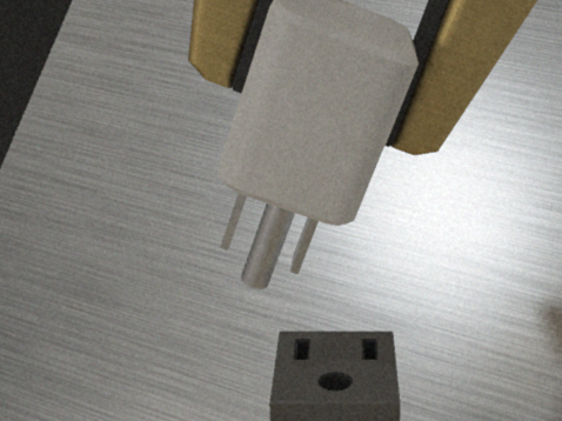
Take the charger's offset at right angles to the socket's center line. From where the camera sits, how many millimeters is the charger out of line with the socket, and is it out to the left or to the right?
13.3 mm, to the left

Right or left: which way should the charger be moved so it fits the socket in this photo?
right

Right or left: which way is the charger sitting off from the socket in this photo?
left

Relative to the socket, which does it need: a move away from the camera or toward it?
away

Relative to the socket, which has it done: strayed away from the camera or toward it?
toward

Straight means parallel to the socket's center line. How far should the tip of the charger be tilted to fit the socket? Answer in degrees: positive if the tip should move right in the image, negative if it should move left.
+20.2°

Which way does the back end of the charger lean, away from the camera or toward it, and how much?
Toward the camera, 2.1 degrees.

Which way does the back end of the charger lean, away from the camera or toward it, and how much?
Toward the camera, 2.1 degrees.

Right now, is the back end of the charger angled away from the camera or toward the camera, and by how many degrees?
Toward the camera, 2.1 degrees
